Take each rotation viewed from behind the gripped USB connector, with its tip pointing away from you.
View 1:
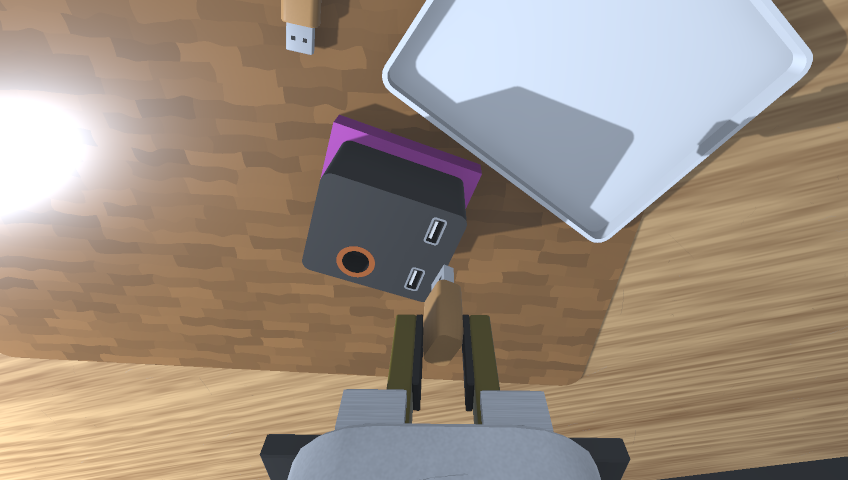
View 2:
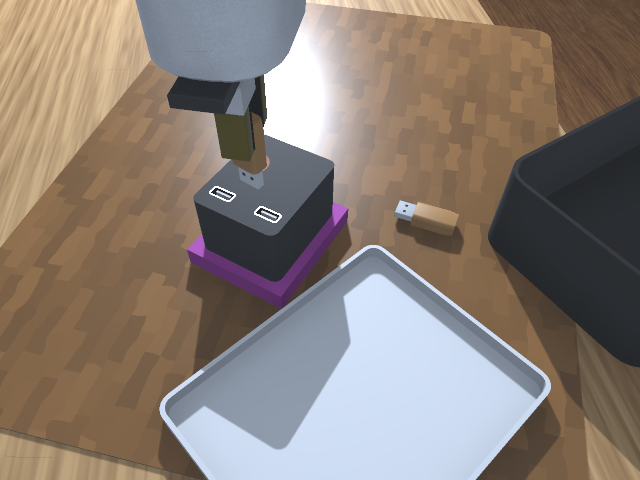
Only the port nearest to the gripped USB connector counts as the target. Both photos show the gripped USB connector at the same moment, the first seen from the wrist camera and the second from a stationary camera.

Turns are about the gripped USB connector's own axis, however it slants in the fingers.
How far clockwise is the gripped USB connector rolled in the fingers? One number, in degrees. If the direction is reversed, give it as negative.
26.0
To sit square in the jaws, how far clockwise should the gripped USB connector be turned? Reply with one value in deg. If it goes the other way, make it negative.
-26.0
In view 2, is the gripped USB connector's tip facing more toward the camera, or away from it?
Away
